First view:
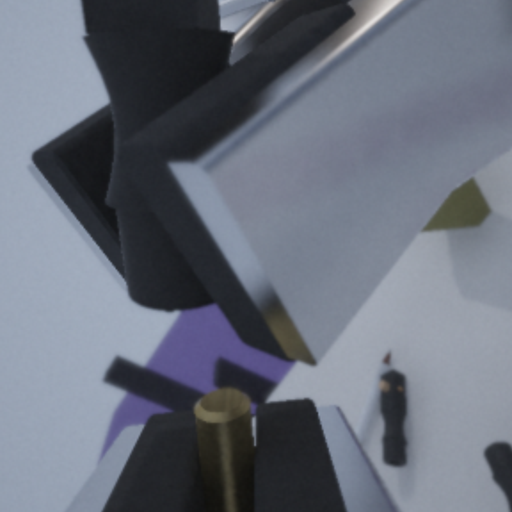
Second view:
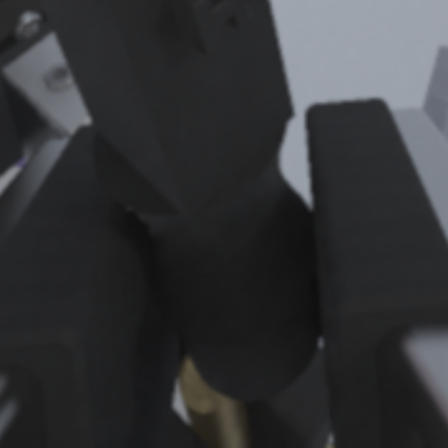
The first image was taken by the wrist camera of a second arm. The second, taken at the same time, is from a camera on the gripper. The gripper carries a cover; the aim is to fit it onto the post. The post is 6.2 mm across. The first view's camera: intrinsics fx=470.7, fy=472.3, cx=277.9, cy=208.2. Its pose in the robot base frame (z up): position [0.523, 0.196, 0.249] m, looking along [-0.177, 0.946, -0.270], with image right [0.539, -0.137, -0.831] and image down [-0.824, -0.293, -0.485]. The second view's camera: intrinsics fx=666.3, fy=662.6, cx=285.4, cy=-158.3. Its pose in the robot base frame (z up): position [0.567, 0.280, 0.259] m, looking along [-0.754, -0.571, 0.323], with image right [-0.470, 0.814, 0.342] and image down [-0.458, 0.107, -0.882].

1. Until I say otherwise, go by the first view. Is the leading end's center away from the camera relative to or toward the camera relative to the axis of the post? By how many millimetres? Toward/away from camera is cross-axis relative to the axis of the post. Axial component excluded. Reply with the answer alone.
Away, 5 mm
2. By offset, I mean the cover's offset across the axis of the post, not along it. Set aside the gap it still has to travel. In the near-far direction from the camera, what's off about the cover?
It's too far from the camera.
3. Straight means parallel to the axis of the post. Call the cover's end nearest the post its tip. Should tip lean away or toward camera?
toward
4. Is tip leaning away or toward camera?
away
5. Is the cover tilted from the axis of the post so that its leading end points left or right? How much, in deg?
0°
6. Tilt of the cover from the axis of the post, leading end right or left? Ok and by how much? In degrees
0°
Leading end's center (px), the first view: (186, 285)
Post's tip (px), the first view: (222, 399)
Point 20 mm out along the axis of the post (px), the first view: (204, 220)
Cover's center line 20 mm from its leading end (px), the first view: (168, 109)
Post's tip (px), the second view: (207, 372)
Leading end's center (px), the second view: (255, 319)
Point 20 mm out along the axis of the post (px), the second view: (181, 268)
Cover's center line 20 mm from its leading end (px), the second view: (211, 182)
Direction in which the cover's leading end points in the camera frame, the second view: [0.16, 0.88, 0.45]
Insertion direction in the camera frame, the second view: [0.05, 0.86, 0.50]
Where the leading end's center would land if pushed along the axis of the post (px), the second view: (264, 376)
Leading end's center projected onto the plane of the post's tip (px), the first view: (197, 379)
